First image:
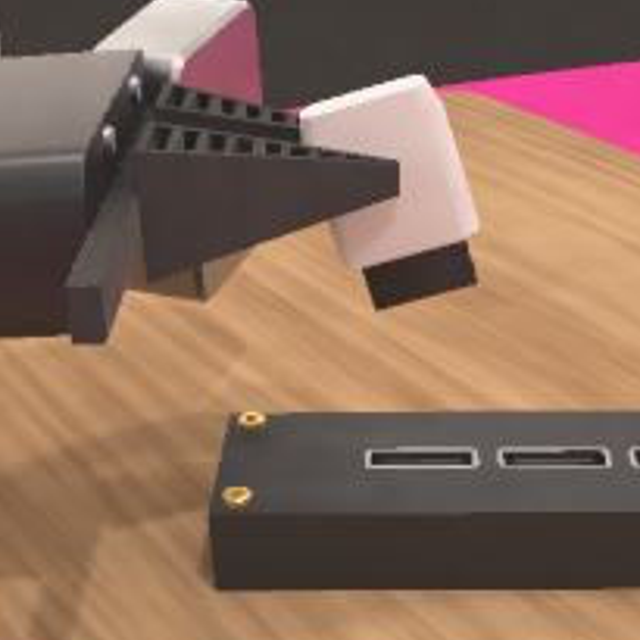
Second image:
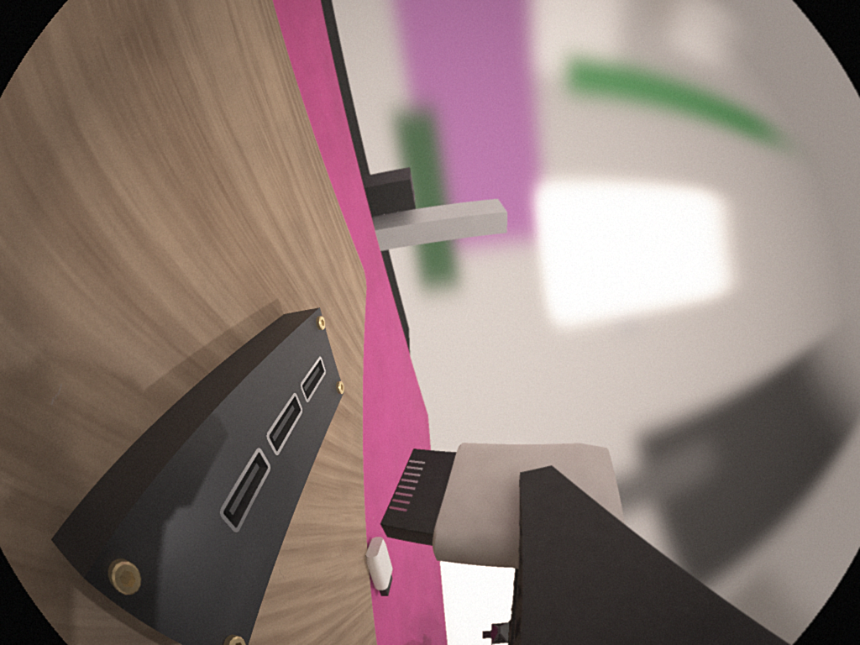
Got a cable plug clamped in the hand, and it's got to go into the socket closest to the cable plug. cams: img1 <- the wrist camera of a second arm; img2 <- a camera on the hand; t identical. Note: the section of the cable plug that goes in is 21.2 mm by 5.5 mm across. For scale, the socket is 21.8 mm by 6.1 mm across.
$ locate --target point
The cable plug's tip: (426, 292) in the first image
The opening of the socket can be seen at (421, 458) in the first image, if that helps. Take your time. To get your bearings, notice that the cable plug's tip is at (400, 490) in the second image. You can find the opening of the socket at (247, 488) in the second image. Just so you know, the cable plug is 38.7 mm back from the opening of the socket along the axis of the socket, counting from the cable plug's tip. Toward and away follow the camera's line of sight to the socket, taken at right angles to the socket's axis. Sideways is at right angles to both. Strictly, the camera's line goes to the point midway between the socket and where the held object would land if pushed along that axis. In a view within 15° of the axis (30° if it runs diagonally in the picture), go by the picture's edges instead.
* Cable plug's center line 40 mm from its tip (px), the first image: (366, 110)
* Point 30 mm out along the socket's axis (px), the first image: (420, 330)
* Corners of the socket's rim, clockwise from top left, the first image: (370, 451), (472, 450), (473, 465), (370, 466)
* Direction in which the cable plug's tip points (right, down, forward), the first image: [0.32, 0.79, 0.53]
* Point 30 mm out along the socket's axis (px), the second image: (359, 494)
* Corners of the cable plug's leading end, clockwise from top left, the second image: (413, 447), (417, 463), (386, 537), (379, 524)
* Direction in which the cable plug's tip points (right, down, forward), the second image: [-0.96, 0.03, 0.29]
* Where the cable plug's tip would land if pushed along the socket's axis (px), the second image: (250, 486)
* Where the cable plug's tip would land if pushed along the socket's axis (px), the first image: (428, 460)
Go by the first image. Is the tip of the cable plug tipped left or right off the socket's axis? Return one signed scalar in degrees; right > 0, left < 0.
+15
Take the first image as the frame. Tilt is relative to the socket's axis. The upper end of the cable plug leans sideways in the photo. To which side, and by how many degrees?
Left, 15°
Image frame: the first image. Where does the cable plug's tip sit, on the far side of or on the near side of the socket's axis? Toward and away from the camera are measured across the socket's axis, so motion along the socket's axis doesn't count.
Near side
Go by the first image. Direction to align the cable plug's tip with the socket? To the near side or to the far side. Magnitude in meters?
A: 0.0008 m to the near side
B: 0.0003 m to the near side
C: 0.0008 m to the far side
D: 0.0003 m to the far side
C
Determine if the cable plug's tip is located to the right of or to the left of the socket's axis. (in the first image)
Right
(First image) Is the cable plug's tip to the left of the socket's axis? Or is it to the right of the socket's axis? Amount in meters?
Right, 0.0013 m
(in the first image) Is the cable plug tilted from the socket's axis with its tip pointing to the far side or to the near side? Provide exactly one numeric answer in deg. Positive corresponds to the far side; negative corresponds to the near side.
+1
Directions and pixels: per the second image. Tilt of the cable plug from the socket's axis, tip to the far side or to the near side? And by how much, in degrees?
Far side, 9°
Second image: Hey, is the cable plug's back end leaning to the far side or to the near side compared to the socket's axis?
Near side
